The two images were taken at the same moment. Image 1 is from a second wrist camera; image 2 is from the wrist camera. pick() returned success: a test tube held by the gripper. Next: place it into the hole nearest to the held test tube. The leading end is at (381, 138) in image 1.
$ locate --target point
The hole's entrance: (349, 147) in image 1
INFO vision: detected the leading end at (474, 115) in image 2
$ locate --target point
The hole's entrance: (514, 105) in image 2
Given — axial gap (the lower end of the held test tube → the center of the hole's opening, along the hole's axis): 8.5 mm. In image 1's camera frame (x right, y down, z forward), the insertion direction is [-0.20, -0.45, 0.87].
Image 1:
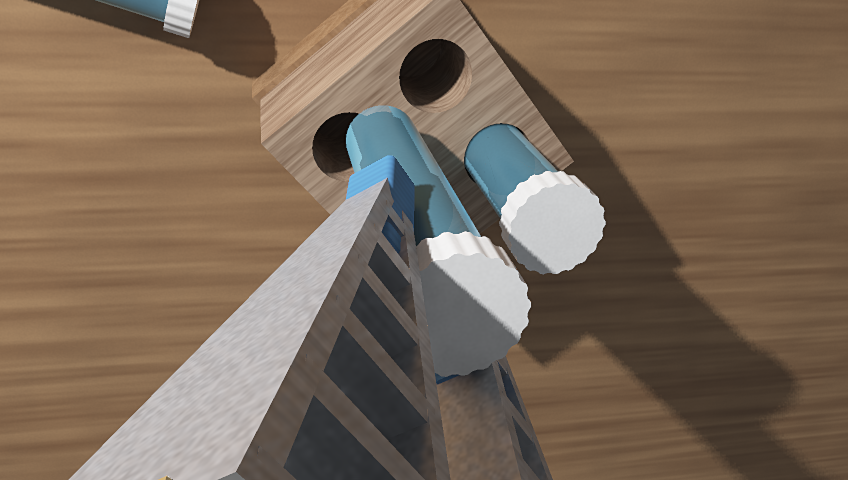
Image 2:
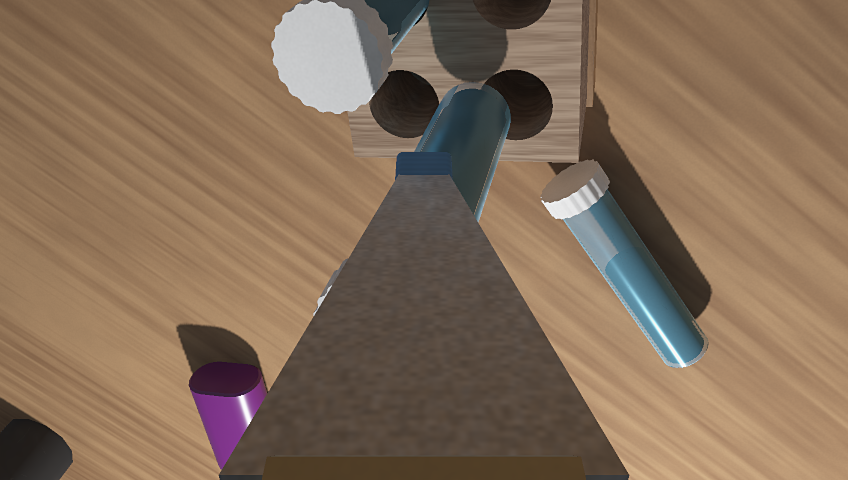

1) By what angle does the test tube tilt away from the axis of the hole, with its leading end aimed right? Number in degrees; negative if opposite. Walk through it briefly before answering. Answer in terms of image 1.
Leading end at (381, 138)
50 mm back along its center line: (415, 216)
If it were straight, that would be at (415, 216)
The difference has a component of 0.0 px left
At about 4.7 px/mm, that's 0.0 / 4.7 = 0.0 mm
Its tail end leans asin(0.0 / 50) = 0° that way
Final answer: 0
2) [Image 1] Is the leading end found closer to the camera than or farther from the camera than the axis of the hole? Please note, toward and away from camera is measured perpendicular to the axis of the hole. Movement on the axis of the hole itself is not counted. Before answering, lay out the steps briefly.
Image 1: leading end at (381, 138), hole at (349, 147)
Image 2: leading end at (474, 115), hole at (514, 105)
Let g be the gap along the axis, d the offset away from image 1's camera, and s the offset to the right in image 1
s ≈ 9.2 mm
In image 1 it looks 0.3 mm out along the axis: 0.35 g + 0.93 d - 0.06 s = 0.3
In image 2 it looks 5.4 mm out along the axis: 0.41 g - 0.91 d - 0.02 s = 5.4
Solving: g = 8.5 mm, d = -2.3 mm
Final answer: closer
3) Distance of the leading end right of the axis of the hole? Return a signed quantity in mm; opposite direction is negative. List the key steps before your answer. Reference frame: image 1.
Leading end at (381, 138), hole at (349, 147)
Gap along the axis ≈ 8.5 mm
Pushed straight in, it lands at (376, 129)
Its miss has a component of 32.6 px right
Scale that way ≈ 3.54 px/mm
Offset = 32.6 / 3.54 = 9.2 mm
Final answer: 9.2
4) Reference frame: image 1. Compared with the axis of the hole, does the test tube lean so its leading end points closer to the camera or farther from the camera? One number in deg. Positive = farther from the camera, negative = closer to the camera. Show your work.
Leading end at (381, 138)
50 mm back along its center line: (415, 216)
If it were straight, that would be at (415, 216)
The difference has a component of 0.0 px closer to the camera
At about 4.18 px/mm, that's 0.0 / 4.18 = 0.0 mm
Its tail end leans asin(0.0 / 50) = 0° that way
Final answer: 0
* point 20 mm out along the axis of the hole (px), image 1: (357, 173)
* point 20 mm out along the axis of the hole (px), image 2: (504, 137)
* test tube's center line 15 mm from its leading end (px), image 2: (464, 139)
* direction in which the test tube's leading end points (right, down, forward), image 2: [0.23, -0.55, 0.80]
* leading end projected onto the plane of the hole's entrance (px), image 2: (480, 102)
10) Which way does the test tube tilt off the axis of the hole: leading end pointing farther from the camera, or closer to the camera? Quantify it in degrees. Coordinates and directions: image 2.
0 degrees
